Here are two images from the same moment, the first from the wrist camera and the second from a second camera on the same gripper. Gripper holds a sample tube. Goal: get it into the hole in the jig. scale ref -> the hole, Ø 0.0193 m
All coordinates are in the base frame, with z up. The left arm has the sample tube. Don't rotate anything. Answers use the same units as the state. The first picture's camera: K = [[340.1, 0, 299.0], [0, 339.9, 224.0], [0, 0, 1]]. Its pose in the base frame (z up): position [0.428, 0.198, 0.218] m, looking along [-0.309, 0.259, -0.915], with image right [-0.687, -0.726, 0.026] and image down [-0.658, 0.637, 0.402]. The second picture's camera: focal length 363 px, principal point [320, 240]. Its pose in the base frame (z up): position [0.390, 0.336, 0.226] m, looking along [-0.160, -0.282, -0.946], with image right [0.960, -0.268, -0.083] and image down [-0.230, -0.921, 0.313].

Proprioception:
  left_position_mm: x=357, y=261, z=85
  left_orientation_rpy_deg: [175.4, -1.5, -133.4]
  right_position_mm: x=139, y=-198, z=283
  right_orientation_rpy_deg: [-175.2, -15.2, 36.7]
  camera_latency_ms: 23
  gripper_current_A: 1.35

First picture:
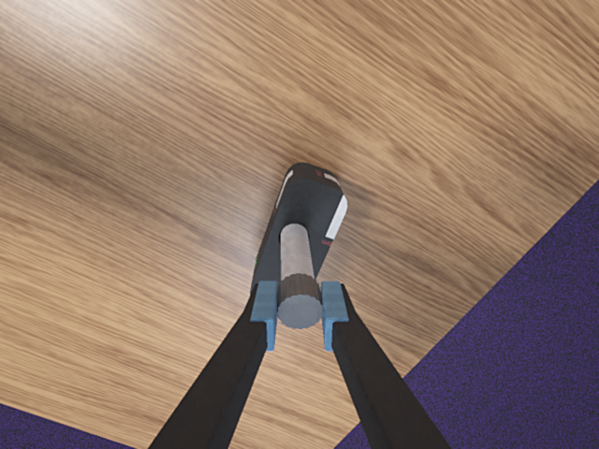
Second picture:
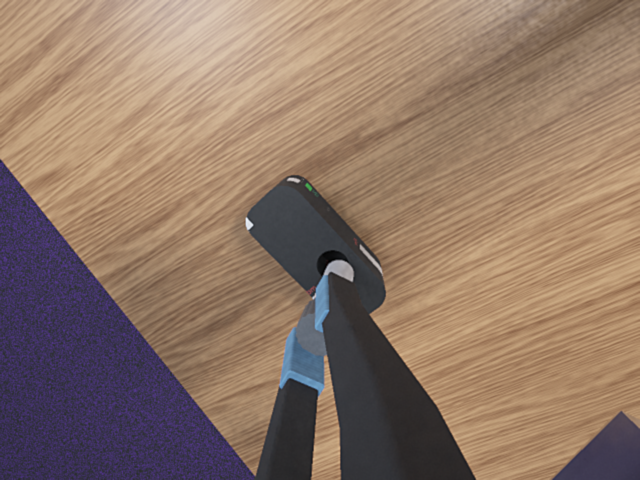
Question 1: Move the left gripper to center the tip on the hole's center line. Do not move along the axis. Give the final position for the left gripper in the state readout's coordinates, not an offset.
x=354, y=264, z=85
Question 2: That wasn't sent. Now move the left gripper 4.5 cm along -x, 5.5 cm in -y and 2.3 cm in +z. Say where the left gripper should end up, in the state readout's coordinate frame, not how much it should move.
x=312, y=206, z=108
